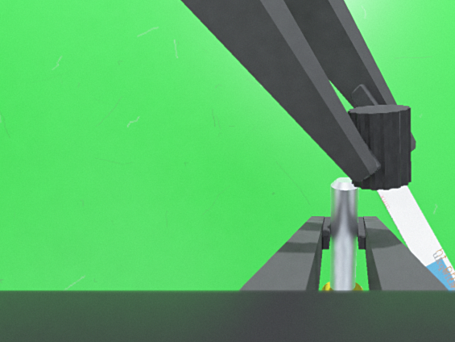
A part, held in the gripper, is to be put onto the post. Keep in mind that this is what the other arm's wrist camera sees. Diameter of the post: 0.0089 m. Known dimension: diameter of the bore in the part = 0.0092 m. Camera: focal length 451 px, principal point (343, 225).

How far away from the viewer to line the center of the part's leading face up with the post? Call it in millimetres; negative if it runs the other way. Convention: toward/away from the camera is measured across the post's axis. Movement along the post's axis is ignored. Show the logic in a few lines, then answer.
Leading end at (381, 181), post at (345, 179)
Gap along the axis ≈ 7.8 mm
Pushed straight on, it lands at (379, 209)
Its miss has a component of 28.5 px toward the viewer
Scale that way ≈ 1.21 px/mm
Offset = 28.5 / 1.21 = 23.6 mm
Answer: 23.6

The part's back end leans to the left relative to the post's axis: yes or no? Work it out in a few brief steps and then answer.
Leading end at (381, 181)
10 mm back along its center line: (380, 142)
If it were straight, that would be at (383, 143)
The difference has a component of 3.4 px to the left
At about 4.05 px/mm, that's 3.4 / 4.05 = 0.8 mm
Its back end leans asin(0.8 / 10) = 5° that way, so its leading end points to the right
Answer: Yes
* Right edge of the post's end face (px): (353, 180)
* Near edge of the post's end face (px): (344, 182)
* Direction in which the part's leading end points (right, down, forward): [0.06, 0.93, 0.37]
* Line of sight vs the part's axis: 74°
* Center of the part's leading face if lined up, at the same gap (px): (345, 155)
